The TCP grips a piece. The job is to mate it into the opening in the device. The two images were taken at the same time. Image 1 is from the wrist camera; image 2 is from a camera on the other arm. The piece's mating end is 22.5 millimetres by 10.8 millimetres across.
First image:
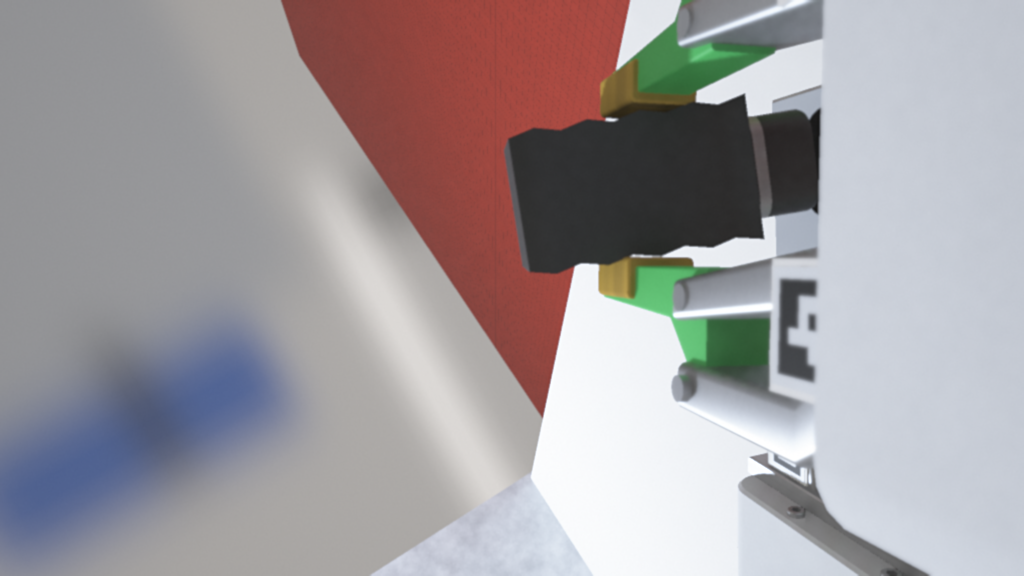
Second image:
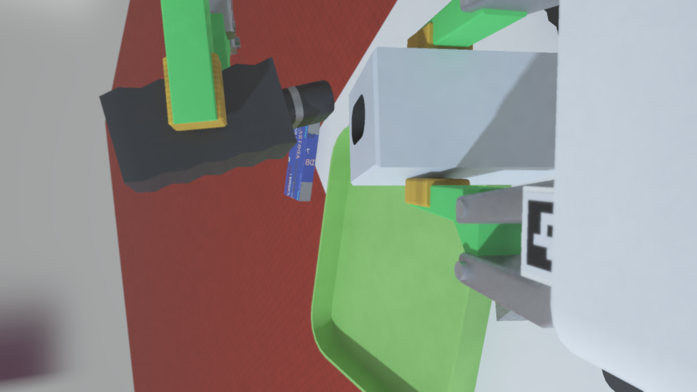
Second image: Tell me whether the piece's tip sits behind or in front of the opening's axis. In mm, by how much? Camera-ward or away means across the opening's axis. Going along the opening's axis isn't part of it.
1.3 mm behind
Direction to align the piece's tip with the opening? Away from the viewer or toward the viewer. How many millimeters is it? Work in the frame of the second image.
1.3 mm toward
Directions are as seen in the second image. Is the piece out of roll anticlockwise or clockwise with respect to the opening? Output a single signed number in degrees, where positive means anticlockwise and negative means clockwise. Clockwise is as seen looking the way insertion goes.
-1
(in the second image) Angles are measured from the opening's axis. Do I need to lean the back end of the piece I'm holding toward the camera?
No.
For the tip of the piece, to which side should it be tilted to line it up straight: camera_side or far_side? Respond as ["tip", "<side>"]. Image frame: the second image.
["tip", "camera_side"]
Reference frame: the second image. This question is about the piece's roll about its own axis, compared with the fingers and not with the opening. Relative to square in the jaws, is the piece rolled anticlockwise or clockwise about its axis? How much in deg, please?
3° clockwise
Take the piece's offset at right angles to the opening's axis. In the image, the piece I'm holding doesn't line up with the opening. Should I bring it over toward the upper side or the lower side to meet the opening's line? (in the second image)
lower
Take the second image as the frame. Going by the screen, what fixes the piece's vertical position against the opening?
Bring it lower
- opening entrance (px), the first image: [825, 161]
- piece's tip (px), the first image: [804, 159]
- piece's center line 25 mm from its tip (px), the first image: [693, 178]
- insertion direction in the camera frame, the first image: [0.95, -0.06, 0.29]
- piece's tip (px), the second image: [324, 101]
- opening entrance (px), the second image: [357, 120]
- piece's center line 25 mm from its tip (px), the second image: [250, 118]
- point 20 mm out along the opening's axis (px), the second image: [297, 120]
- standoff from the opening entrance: 11.0 mm
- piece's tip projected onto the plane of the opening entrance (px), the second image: [357, 101]
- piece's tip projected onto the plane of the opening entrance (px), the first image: [845, 159]
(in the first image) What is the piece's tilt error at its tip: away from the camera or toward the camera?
The tip is off by 15° toward the camera.
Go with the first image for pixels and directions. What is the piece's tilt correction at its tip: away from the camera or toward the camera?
The tip needs 15° away from the camera.
